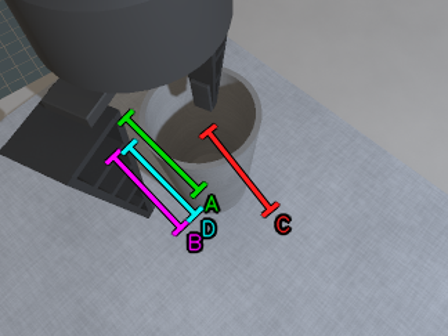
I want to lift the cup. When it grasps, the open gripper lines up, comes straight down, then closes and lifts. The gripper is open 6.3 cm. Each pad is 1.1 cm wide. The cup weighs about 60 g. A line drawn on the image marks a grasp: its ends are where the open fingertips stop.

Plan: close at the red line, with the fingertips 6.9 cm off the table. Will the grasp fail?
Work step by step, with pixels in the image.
Open fingertips: (208, 131) and (270, 209)
Way in: clear.
The fingers overlap it by 2.6 cm from their tips.
Width at the pads: 0.7 cm
Once gripped, the pads press on it about 5° from head-on.
Weight: about 60 g
Center of mass: (207, 152), 3.2 cm horizontally from the middle of where it's gripped
The pads can hold that.
Answer: No.
